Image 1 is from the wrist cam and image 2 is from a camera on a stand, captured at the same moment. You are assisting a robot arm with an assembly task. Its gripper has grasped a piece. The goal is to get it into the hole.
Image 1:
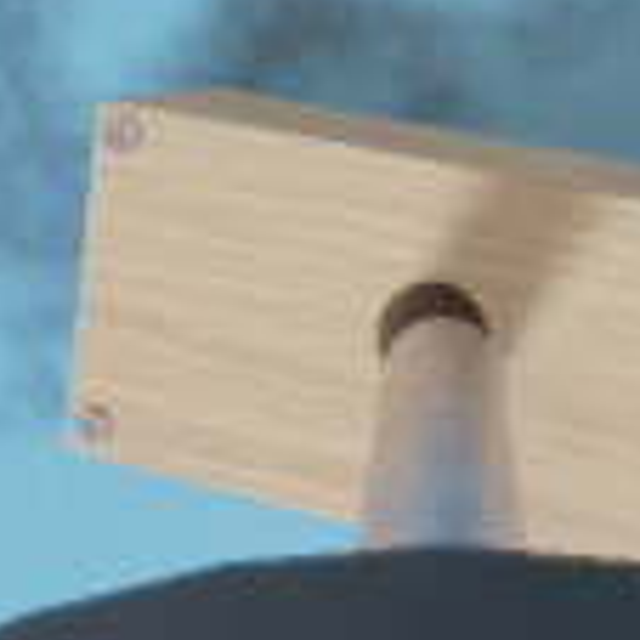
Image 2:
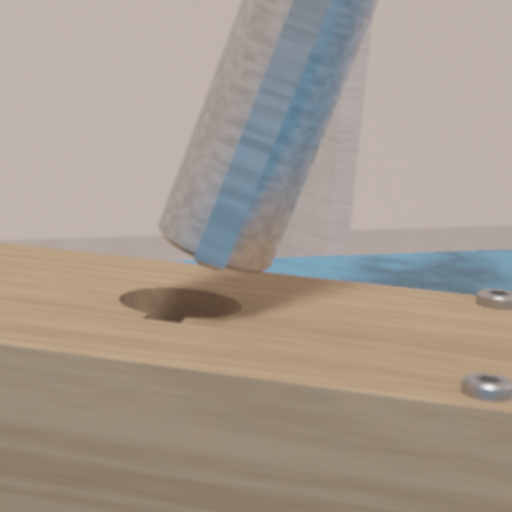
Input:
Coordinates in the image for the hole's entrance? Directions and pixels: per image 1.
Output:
(432, 338)
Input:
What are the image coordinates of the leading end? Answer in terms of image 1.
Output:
(442, 374)
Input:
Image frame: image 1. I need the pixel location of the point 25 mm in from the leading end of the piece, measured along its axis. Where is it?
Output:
(442, 424)
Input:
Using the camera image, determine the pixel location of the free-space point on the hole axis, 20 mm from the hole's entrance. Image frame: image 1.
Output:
(392, 367)
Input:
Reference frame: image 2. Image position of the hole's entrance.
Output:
(180, 302)
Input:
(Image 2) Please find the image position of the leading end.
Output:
(212, 250)
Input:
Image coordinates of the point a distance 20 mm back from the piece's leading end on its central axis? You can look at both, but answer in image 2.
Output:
(261, 125)
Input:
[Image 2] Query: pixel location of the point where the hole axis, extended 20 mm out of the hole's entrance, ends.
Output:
(189, 174)
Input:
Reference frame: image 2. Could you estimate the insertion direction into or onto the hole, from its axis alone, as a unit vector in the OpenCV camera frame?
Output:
[-0.04, 0.96, 0.28]
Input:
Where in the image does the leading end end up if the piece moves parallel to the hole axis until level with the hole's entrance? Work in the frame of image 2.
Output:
(207, 309)
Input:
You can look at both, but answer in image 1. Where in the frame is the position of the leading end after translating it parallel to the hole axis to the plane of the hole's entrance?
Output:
(459, 360)
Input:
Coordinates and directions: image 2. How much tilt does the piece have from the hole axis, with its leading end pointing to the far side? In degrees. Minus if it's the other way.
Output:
2.6
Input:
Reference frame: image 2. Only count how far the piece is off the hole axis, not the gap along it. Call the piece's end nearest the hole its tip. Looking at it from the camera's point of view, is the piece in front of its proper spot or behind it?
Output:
front
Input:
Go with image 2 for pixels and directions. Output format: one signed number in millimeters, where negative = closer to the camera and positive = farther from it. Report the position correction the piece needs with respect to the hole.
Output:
3.4
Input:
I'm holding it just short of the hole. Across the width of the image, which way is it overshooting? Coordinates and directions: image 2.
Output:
To the right.
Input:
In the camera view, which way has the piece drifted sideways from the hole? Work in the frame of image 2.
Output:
To the right
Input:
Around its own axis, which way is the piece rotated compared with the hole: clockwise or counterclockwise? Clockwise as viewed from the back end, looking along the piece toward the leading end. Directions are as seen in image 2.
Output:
counterclockwise
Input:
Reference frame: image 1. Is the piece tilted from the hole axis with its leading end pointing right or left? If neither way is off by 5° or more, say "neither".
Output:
left
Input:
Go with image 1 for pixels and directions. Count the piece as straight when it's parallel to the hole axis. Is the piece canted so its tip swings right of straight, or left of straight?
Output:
Left
